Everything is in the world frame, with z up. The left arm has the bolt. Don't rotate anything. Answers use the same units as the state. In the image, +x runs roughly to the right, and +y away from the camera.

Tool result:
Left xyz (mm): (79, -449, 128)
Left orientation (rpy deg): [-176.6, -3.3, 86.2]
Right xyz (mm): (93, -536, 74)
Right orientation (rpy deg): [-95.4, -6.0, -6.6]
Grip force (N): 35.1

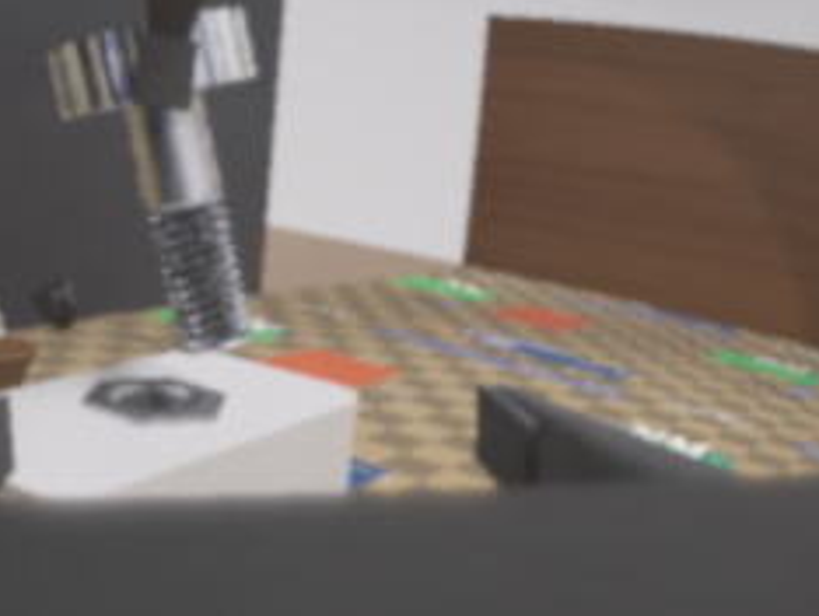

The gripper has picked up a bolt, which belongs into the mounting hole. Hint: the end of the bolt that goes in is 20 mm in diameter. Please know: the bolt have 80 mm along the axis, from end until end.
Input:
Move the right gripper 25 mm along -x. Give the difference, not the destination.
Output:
(-25, 0, 0)

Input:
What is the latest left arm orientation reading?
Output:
[-176.6, -3.3, 86.2]
